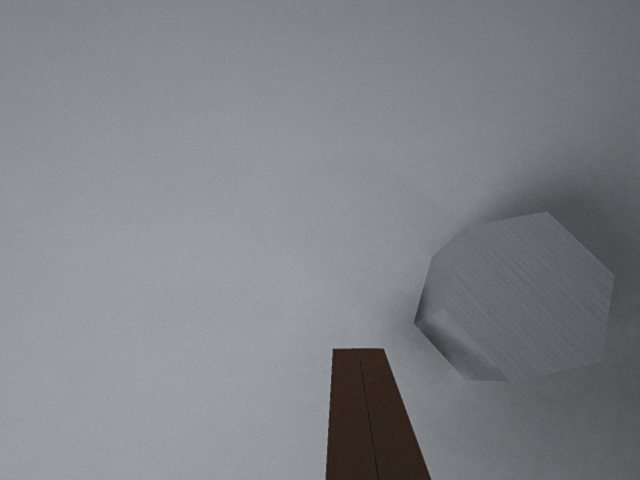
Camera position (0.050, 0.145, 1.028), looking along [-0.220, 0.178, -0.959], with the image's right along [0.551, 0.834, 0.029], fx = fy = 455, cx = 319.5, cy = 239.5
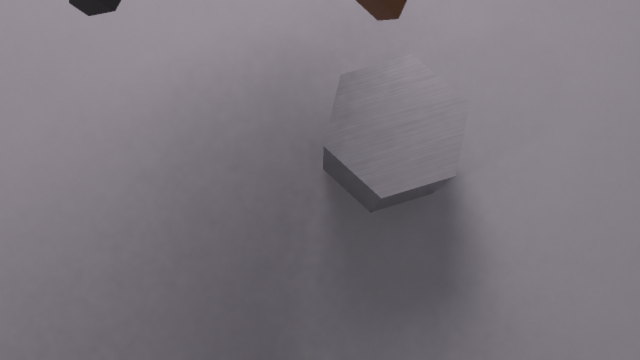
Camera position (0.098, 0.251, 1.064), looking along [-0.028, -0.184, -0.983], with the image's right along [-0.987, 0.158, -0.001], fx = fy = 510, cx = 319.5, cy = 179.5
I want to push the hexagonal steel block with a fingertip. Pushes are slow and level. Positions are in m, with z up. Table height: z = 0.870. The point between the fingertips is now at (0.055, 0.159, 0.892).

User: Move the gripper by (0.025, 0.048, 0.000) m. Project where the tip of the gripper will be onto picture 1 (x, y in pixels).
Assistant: (537, 338)

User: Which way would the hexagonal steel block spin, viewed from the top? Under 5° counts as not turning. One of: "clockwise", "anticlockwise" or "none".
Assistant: anticlockwise
